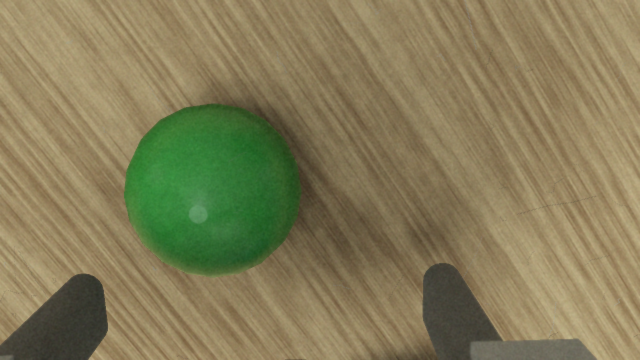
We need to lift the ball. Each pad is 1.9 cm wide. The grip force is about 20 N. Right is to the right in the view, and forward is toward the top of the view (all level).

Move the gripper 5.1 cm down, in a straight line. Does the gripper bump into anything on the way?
Yes

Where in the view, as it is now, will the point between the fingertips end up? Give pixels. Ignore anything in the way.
[277, 237]

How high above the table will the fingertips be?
-0.8 cm

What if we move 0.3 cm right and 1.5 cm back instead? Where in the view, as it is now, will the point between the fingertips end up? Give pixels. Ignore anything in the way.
[275, 355]

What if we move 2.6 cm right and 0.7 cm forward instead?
[365, 276]

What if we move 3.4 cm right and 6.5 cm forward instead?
[404, 40]

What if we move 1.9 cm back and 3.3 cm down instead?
[274, 312]

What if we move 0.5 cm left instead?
[244, 301]
